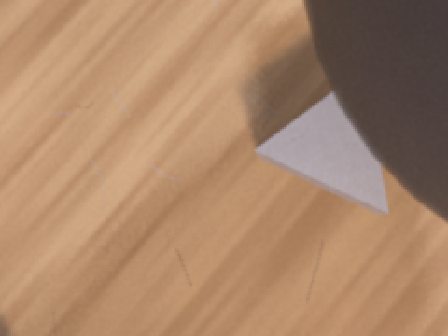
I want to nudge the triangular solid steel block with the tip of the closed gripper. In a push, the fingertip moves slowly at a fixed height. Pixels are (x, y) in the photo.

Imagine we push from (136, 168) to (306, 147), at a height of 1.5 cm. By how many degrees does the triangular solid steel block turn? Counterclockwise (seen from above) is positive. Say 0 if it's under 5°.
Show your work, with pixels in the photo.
In the photo, it goes mostly right.
The center of mass is at (332, 147).
The push's line passes through the center of mass.
Pushing right, through the center of mass, slides it with almost no turn.
Answer: 0
